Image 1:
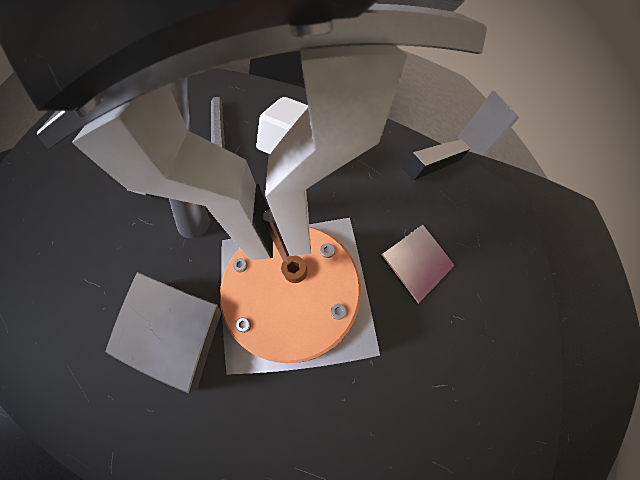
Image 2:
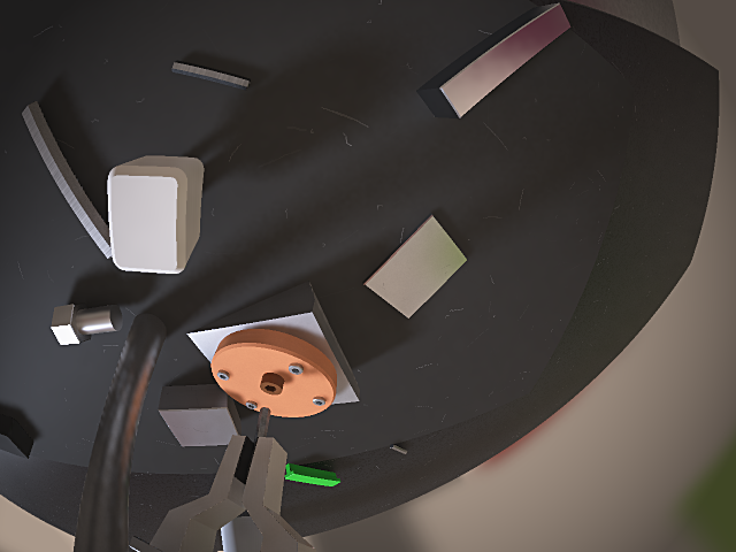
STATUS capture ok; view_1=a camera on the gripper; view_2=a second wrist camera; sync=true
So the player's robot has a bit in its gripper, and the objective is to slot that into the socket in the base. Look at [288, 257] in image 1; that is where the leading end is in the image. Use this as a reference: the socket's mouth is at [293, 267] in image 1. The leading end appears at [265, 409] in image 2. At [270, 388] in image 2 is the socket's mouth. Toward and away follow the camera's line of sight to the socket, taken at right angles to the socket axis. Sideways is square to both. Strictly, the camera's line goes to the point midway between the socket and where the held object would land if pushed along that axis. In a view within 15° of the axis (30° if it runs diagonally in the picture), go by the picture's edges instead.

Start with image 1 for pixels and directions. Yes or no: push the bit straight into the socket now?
No. Roll the bit 4° counterclockwise, as seen from its tail end. Then push it straight in.
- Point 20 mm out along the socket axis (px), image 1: [283, 247]
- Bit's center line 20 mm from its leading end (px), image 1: [278, 234]
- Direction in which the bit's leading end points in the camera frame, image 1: [0.05, 0.42, 0.91]
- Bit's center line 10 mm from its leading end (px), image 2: [262, 428]
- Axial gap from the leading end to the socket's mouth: 11.2 mm
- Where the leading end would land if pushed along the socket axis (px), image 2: [270, 388]
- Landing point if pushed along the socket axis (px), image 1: [293, 267]
